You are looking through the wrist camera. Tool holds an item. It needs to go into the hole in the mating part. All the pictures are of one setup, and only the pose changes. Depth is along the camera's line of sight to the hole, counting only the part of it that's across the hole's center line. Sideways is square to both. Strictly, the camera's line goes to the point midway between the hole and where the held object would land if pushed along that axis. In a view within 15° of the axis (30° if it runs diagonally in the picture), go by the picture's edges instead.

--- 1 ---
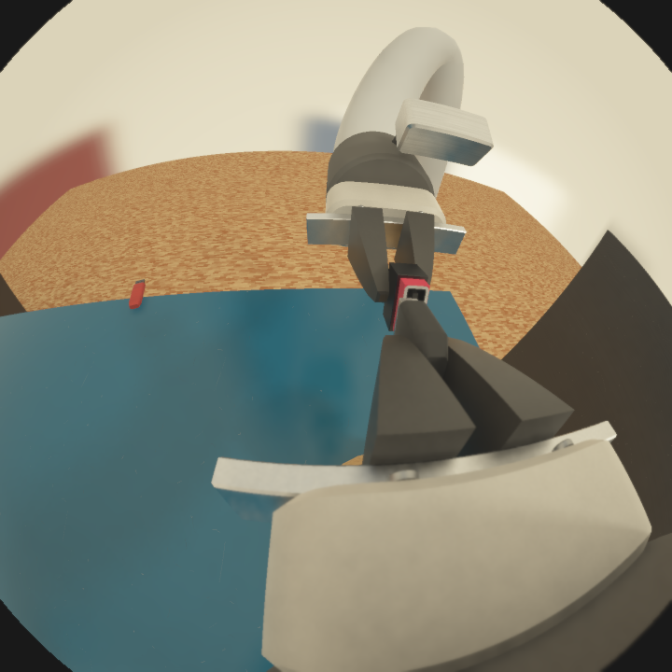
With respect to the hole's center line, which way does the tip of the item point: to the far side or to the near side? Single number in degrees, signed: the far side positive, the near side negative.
0
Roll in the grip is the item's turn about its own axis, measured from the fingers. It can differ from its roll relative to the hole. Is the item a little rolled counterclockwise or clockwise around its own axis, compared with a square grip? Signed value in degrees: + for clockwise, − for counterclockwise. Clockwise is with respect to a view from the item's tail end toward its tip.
0
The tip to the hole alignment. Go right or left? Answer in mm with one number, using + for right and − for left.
5
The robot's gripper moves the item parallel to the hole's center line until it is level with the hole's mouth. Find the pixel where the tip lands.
(400, 315)

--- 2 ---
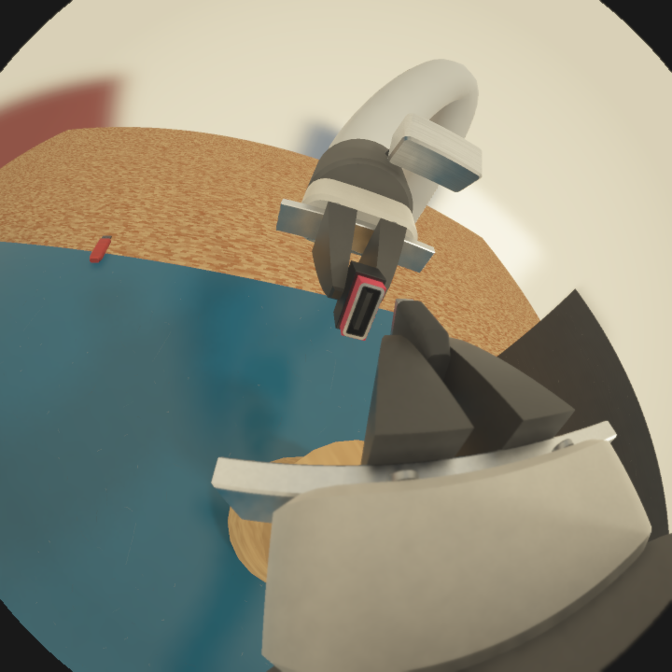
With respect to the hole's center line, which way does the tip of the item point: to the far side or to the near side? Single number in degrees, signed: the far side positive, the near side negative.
-1
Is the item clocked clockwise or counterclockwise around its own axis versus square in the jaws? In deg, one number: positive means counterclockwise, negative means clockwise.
0
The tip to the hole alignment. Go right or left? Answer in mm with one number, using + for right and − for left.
-11
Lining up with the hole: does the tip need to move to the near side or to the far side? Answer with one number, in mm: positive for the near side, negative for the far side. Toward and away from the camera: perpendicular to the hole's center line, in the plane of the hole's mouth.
7
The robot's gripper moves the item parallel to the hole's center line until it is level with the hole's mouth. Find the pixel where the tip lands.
(396, 315)

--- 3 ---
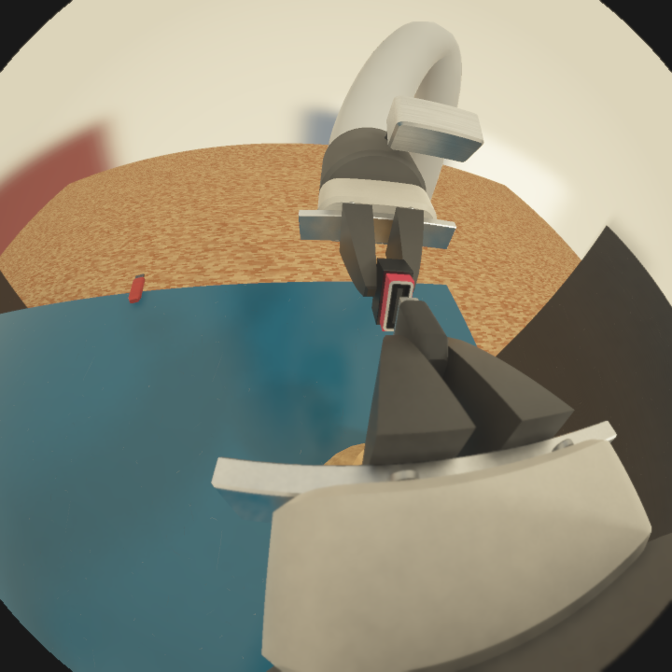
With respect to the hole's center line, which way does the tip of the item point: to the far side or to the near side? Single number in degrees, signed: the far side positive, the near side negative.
0
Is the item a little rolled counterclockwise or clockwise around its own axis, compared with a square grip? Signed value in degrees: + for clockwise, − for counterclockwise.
0
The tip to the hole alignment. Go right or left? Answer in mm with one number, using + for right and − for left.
0
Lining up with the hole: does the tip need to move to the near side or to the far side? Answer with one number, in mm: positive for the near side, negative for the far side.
0
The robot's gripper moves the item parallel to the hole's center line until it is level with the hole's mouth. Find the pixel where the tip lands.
(398, 307)

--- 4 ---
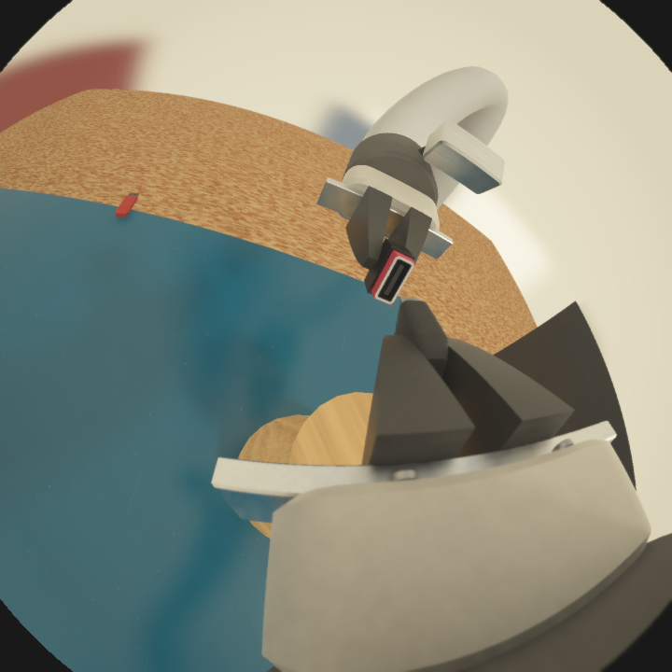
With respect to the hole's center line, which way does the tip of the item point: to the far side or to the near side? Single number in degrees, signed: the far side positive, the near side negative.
1
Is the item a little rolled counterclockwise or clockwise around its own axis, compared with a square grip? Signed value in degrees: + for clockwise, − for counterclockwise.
0
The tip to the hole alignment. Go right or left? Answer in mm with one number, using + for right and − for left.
3
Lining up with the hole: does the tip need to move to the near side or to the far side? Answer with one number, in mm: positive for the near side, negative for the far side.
3
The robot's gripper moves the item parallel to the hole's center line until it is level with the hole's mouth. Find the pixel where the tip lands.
(390, 289)

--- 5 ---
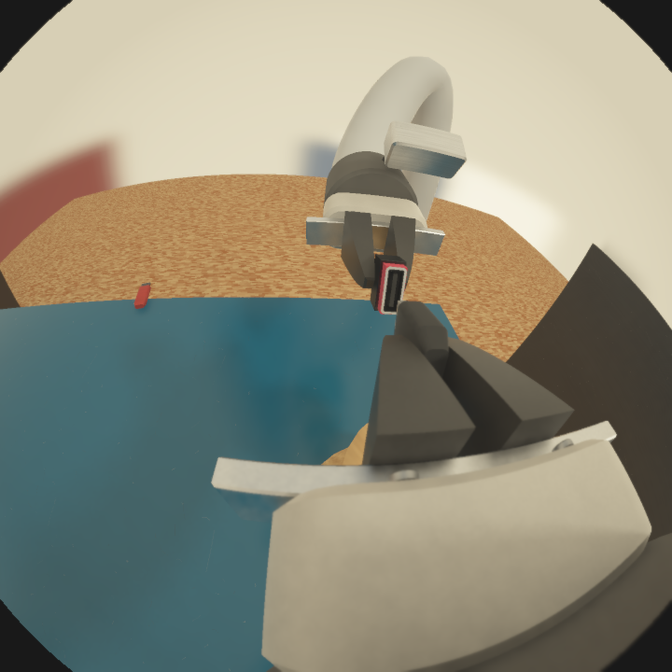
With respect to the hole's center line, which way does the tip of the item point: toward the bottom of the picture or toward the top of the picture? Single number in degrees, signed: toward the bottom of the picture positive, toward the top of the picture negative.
0
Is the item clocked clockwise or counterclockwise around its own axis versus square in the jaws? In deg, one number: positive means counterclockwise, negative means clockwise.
0
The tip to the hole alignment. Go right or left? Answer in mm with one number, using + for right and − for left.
2
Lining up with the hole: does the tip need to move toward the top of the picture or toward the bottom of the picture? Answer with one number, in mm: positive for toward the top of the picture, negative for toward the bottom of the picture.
5
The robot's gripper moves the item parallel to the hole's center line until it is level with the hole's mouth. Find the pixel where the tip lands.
(388, 300)

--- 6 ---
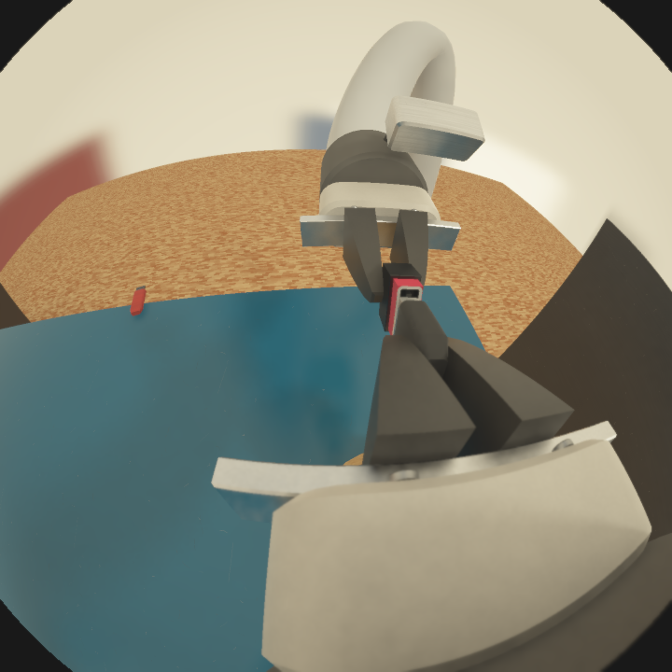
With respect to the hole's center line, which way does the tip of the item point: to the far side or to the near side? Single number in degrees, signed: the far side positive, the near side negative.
-1
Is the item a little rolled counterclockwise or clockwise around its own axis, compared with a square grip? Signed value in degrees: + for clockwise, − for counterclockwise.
0
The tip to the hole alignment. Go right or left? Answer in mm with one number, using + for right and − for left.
2
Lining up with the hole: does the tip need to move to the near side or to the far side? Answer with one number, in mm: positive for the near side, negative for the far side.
-2
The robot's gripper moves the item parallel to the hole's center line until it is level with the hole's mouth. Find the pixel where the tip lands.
(400, 313)

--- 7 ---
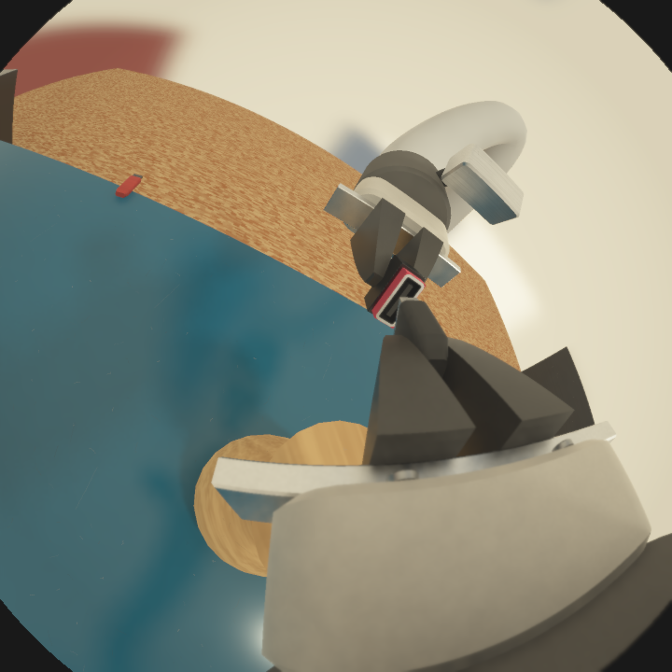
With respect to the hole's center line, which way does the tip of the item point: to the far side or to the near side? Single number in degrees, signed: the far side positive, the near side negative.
-4
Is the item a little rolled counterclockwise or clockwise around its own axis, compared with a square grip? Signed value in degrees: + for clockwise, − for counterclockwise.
0
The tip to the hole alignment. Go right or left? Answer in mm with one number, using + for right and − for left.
2
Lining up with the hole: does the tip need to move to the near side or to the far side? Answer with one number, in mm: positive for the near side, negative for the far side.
2
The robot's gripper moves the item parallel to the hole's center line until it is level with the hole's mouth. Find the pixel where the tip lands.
(397, 308)

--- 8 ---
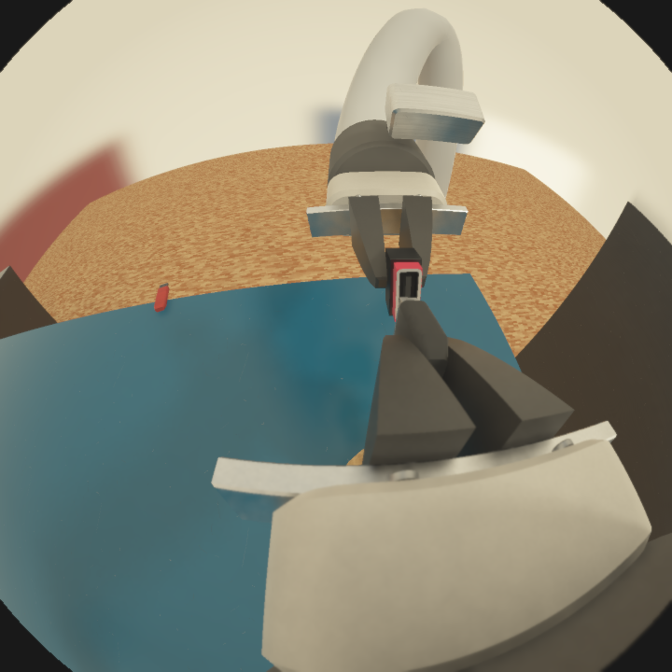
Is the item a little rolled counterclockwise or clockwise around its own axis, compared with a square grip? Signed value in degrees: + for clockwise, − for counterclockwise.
0
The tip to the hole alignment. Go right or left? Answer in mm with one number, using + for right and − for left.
5
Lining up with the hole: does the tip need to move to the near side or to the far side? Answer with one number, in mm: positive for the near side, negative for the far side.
4
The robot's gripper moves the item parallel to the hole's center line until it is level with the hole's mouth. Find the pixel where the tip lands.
(400, 308)
